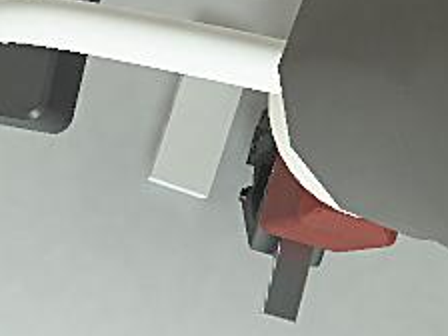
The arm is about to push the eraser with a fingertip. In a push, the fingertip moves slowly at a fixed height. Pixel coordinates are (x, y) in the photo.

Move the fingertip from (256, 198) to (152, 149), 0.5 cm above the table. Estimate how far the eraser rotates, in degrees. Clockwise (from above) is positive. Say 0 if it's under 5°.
56
